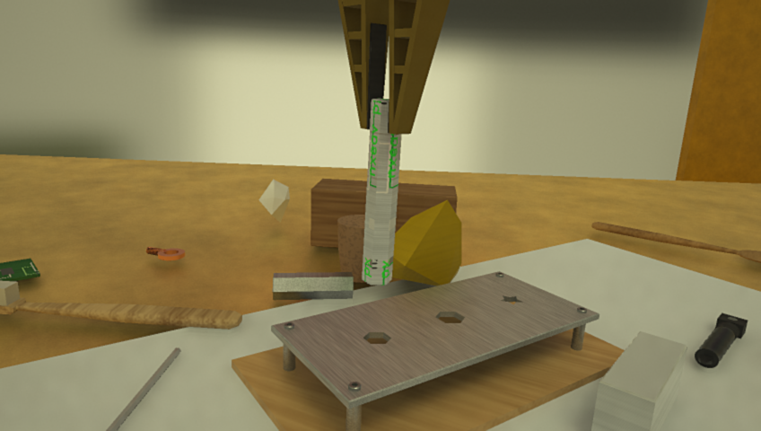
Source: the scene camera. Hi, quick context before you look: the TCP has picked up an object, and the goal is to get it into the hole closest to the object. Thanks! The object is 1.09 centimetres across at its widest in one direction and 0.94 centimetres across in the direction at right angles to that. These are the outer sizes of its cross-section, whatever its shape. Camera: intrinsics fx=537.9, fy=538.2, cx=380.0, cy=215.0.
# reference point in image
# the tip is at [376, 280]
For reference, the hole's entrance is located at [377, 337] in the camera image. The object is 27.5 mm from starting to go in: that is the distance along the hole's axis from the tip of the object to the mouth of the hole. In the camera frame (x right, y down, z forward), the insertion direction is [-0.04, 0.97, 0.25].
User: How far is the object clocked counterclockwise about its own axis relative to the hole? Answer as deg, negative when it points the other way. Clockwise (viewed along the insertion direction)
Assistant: +3
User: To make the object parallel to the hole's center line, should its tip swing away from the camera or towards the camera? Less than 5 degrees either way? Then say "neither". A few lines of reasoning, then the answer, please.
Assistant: If it were straight, the object would be seen about 68° from end-on
It's seen about 67° from end-on
Its back end leans 68 - 67 = 1° towards the camera, so its tip points away from the camera
Answer: neither
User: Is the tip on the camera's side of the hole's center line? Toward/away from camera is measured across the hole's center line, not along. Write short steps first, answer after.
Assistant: Tip at [376, 280], hole at [377, 337]
Gap along the axis ≈ 27.5 mm
Pushed straight in, it lands at [373, 348]
Its miss has a component of 11.1 px towards the camera
Scale that way ≈ 1.26 px/mm
Offset = 11.1 / 1.26 = 8.8 mm
Answer: Yes
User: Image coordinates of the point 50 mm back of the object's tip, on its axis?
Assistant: [385, 142]
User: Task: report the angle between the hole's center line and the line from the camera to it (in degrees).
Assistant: 63 degrees
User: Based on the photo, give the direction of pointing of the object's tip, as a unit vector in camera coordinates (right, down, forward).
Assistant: [-0.06, 0.96, 0.28]
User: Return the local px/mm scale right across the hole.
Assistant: 2.6
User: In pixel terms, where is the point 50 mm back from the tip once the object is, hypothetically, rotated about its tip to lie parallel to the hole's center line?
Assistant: [382, 141]
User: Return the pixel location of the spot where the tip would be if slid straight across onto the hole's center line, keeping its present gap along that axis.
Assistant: [380, 271]
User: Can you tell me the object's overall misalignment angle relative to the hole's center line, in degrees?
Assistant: 2 degrees
